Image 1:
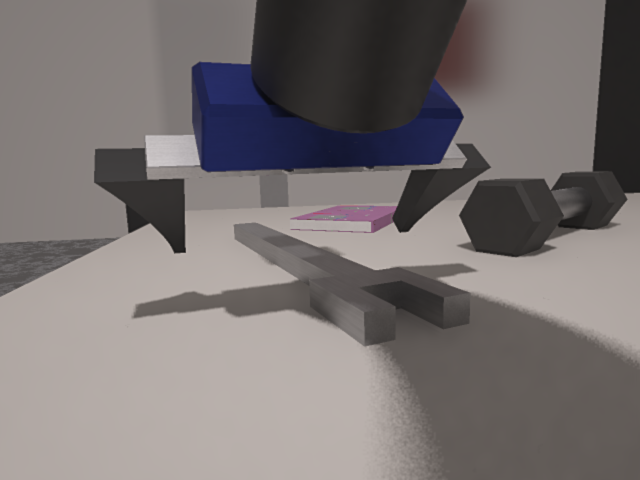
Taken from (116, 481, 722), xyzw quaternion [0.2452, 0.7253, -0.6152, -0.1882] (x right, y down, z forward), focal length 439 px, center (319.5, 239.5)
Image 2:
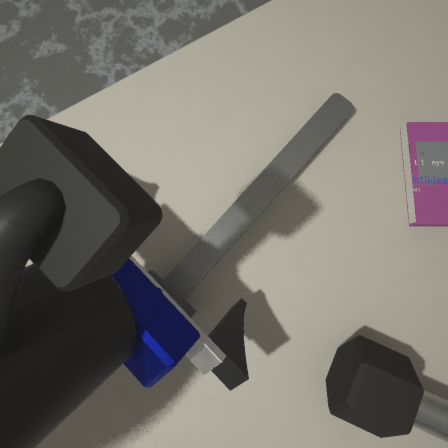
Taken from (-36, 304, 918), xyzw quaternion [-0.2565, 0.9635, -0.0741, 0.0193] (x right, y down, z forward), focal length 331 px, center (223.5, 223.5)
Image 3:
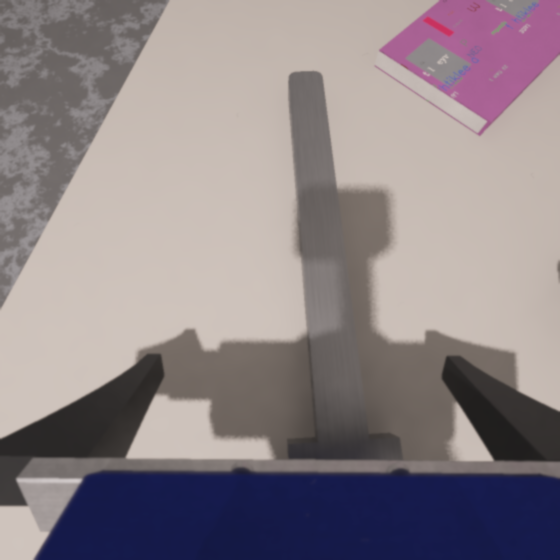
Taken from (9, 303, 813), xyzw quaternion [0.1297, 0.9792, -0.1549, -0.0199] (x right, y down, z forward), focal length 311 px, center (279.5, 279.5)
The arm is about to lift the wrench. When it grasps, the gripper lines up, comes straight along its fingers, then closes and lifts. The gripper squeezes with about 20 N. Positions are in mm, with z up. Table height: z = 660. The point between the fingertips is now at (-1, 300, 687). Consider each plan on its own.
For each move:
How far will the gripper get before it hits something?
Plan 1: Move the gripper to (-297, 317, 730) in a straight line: About 78 mm
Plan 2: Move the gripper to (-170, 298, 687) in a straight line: About 75 mm
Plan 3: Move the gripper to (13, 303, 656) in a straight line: About 27 mm
